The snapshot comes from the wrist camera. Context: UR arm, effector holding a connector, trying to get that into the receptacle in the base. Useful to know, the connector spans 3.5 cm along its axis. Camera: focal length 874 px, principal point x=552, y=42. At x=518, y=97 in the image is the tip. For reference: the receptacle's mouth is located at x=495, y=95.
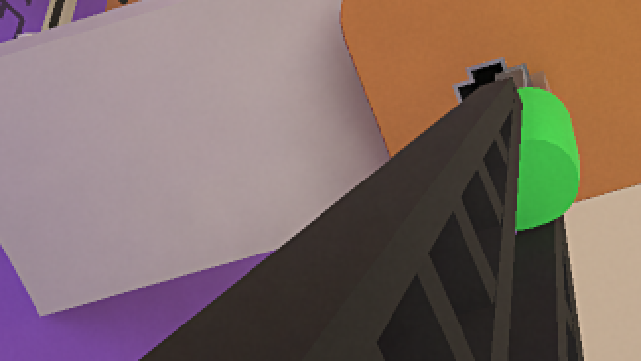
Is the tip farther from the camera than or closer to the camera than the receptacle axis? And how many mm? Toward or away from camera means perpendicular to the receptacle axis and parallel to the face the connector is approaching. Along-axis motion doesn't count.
0 mm
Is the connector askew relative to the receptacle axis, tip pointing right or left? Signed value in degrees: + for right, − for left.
-2
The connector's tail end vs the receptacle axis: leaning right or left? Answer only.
Right
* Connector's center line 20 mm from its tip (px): x=522, y=142
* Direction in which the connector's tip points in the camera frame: [-0.06, -0.29, 0.96]
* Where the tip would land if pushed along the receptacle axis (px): x=518, y=94
